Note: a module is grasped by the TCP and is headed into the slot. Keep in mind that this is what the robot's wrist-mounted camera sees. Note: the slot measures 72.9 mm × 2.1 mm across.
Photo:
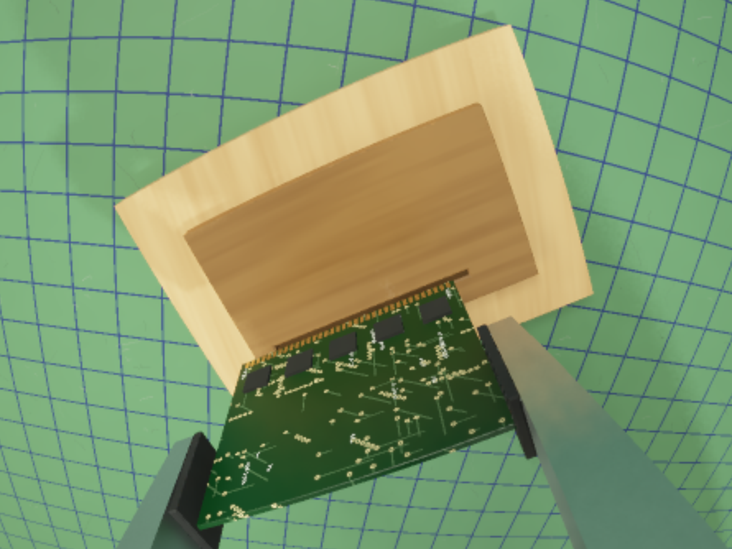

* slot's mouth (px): (369, 312)
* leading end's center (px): (344, 325)
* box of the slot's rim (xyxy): [276, 271, 467, 351]
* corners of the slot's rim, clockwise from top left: (276, 346), (465, 271), (467, 276), (279, 351)
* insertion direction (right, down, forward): [0.00, -0.48, 0.88]
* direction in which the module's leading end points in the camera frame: [0.00, -0.48, 0.88]
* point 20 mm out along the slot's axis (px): (372, 340)
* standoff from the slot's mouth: 18 mm
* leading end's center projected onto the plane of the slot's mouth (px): (344, 300)
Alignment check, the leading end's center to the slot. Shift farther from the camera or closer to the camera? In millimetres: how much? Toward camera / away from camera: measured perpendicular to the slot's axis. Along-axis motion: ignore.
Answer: farther, 5 mm
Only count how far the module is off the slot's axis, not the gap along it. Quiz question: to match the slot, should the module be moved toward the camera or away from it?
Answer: Away from it
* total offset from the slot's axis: 10 mm
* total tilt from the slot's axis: 0.0°
